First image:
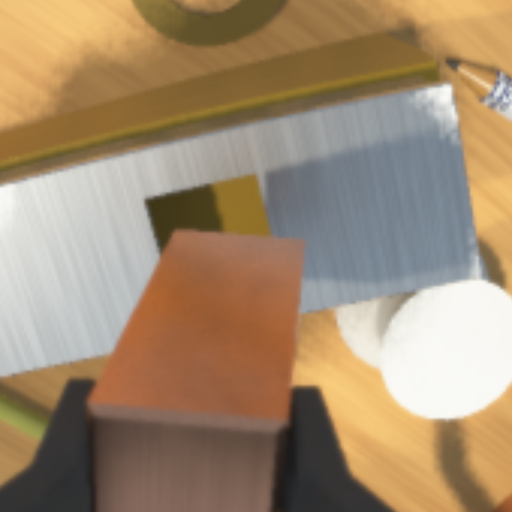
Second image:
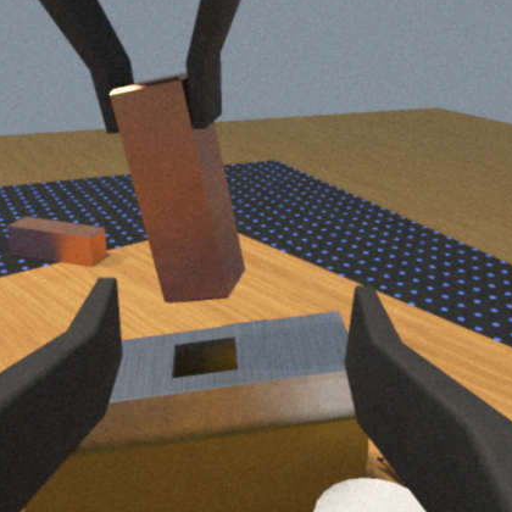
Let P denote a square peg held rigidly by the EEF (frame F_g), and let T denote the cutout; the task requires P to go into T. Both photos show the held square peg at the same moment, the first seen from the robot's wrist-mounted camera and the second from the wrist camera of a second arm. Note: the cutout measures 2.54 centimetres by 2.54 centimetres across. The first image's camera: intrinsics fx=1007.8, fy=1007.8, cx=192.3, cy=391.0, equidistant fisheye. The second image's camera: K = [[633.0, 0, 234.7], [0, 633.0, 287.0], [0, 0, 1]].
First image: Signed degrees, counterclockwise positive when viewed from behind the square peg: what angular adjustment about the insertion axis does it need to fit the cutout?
+16
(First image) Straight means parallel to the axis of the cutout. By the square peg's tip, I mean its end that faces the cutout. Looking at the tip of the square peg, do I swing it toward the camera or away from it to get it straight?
Toward
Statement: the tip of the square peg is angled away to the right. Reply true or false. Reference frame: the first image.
true
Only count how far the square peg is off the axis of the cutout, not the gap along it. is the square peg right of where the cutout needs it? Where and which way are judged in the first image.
yes
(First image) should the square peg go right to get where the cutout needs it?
no
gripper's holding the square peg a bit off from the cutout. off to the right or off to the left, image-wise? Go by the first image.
to the right
